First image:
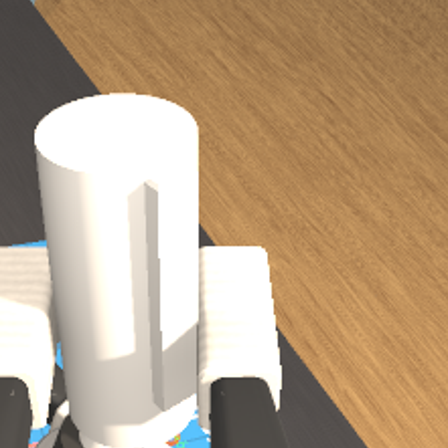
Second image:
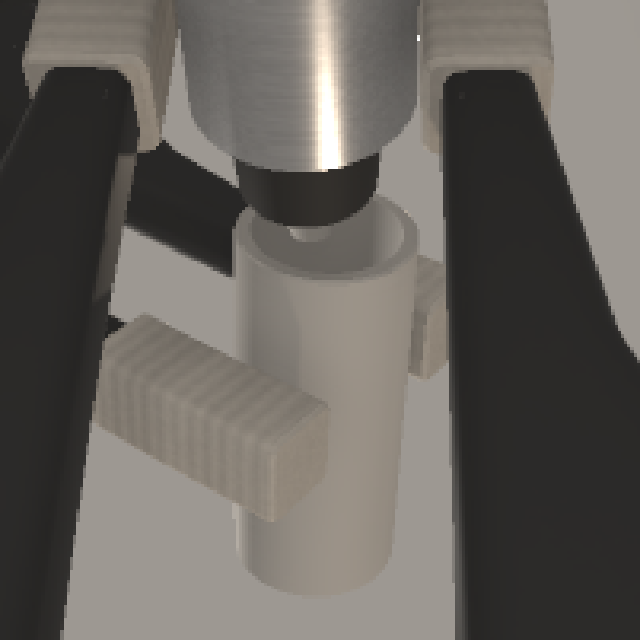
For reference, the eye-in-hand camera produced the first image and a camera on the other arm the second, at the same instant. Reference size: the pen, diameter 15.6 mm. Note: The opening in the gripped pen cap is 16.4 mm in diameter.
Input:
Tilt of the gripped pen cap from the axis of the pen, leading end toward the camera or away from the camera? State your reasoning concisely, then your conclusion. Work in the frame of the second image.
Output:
Leading end at (327, 229)
30 mm back along its center line: (318, 438)
If it were straight, that would be at (335, 389)
The difference has a component of 53.8 px toward the camera
At about 6.77 px/mm, that's 53.8 / 6.77 = 7.9 mm
Its tail end leans asin(7.9 / 30) = 15° that way, so its leading end points away from the camera
Answer: Away
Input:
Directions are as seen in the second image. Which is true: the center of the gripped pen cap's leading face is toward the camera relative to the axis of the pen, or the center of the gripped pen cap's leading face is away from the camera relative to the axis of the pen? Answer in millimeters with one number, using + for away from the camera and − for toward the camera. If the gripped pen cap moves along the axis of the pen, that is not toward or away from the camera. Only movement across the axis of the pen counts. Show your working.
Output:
The second image: leading end at (327, 229), pen at (310, 225)
The first image: leading end at (131, 402), pen at (111, 411)
Let g be the gap along the axis, d the offset away from the second image's camera, and s the offset to the right in the second image
s ≈ 1.7 mm
In the second image it looks 0.6 mm out along the axis: 0.67 g - 0.75 d + 0.01 s = 0.6
In the first image it looks 2.5 mm across the axis (right is positive): 0.9 d + 0.44 s = 2.5
Solving: g = 3.0 mm, d = 1.9 mm
Answer: 1.9
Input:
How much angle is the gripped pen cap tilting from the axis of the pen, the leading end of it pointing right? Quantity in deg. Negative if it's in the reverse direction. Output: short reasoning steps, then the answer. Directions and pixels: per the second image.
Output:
Leading end at (327, 229)
30 mm back along its center line: (318, 438)
If it were straight, that would be at (335, 389)
The difference has a component of 20.0 px left
At about 8.36 px/mm, that's 20.0 / 8.36 = 2.4 mm
Its tail end leans asin(2.4 / 30) = 5° that way, so its leading end points right
Answer: 5
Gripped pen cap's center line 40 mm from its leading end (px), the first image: (118, 184)
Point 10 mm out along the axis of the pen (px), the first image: (124, 372)
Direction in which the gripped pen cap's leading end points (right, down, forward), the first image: [-0.01, 0.79, 0.61]
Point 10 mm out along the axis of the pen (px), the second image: (314, 285)
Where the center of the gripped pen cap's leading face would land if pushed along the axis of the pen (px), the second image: (326, 210)
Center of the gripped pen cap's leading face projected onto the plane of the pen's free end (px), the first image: (127, 413)
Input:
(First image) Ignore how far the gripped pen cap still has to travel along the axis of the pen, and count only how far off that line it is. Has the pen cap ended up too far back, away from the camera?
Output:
Yes
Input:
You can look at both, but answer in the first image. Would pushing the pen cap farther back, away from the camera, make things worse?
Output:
Yes
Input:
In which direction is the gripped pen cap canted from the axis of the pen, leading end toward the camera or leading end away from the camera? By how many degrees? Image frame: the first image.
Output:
Toward, 2°
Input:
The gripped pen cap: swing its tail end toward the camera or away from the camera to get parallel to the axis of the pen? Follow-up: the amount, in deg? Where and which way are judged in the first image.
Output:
Toward, 2°
